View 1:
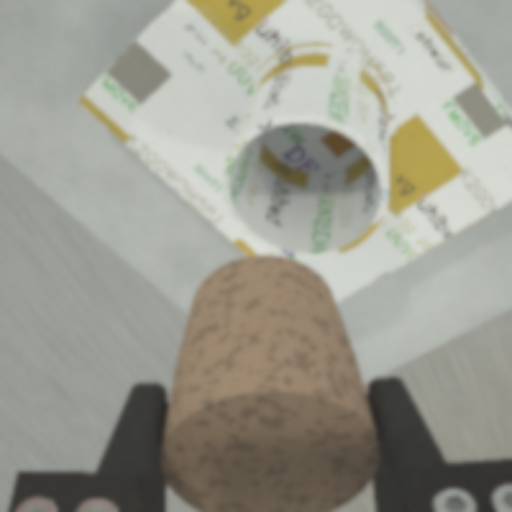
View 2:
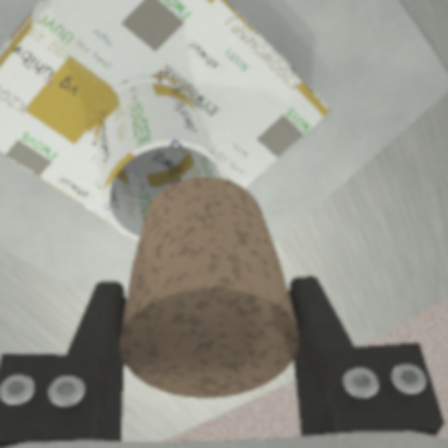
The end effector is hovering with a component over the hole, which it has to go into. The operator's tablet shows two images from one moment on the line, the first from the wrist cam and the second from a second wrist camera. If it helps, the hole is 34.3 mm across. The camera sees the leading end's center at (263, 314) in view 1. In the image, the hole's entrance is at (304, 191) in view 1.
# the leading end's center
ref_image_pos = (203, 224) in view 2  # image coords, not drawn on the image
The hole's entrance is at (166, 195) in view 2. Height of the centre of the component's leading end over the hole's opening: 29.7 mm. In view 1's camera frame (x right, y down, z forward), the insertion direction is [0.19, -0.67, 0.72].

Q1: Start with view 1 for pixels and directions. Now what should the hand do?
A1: Tilt the component's back end 10° left and 3° away from the camera, pivoting on its leading end. Shift the component 3.0 mm right and 11.9 mm toward the camera. Then push it straight in.
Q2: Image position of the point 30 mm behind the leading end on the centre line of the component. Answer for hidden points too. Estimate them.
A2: (268, 427)
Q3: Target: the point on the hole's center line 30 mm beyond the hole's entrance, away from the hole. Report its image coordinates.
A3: (288, 273)
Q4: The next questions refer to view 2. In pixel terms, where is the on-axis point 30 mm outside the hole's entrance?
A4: (185, 262)
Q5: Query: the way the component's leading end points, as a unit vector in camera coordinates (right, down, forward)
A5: [0.00, -0.66, 0.75]
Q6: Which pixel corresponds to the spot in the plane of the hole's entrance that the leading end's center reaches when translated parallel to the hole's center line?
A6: (181, 161)
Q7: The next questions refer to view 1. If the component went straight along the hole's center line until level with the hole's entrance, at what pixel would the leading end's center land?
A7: (282, 231)
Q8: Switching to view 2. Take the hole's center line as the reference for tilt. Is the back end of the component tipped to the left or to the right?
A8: left
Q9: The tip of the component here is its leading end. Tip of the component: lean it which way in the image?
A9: Left
